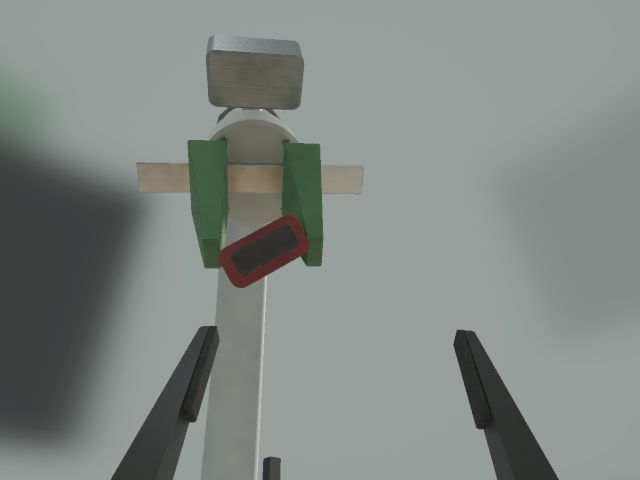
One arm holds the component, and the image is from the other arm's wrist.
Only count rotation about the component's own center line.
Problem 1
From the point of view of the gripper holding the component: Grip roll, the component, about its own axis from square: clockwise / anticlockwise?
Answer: clockwise
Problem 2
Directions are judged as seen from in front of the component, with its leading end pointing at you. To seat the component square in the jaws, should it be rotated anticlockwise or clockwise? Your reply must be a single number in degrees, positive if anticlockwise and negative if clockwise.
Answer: -28
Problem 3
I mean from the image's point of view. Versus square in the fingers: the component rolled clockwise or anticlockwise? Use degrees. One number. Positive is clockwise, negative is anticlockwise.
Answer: -28
